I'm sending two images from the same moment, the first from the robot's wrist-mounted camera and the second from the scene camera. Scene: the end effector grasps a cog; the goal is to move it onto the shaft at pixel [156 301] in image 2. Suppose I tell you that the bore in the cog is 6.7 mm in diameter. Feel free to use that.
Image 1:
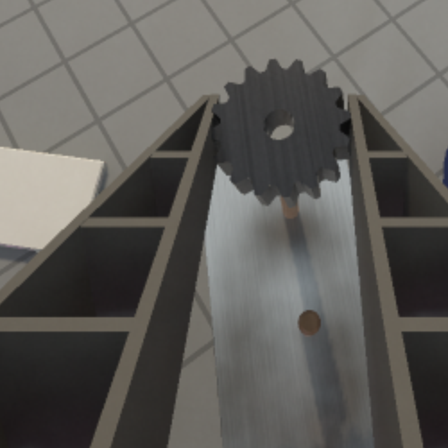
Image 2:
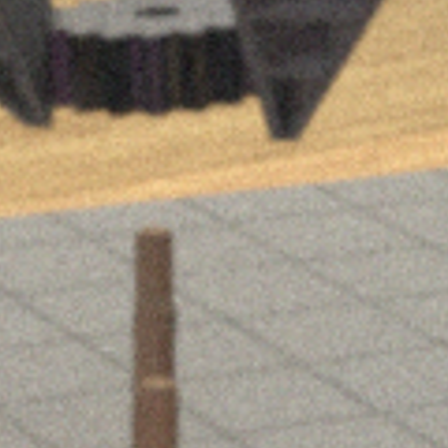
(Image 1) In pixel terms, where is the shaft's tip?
(309, 322)
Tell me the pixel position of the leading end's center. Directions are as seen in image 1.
(285, 139)
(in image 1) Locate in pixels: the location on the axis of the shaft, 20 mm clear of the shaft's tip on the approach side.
(310, 320)
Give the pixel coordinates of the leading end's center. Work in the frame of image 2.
(162, 91)
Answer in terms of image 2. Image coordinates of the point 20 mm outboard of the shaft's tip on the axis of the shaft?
(159, 150)
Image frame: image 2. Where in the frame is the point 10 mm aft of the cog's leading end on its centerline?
(157, 19)
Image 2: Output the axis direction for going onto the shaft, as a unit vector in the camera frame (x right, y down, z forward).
[-0.04, 0.98, 0.21]
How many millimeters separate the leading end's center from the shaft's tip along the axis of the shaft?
18 mm
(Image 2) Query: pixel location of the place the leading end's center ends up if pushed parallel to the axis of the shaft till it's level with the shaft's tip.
(159, 221)
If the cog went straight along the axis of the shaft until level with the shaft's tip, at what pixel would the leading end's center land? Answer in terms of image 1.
(287, 159)
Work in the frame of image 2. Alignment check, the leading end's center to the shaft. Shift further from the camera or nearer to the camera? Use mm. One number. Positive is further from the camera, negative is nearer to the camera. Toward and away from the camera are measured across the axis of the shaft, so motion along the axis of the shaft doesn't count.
-38
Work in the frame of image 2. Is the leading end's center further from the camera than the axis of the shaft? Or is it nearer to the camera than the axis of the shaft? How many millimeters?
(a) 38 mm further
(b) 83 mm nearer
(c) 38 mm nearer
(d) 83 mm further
a
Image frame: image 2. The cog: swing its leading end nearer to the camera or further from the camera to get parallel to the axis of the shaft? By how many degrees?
Further, 1.0 degrees
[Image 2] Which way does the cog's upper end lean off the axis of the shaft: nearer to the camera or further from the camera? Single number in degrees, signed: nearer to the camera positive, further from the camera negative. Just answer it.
-1.0
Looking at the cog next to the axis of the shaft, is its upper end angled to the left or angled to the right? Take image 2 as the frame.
Left
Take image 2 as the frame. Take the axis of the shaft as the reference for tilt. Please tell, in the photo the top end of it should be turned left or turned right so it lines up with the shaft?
right
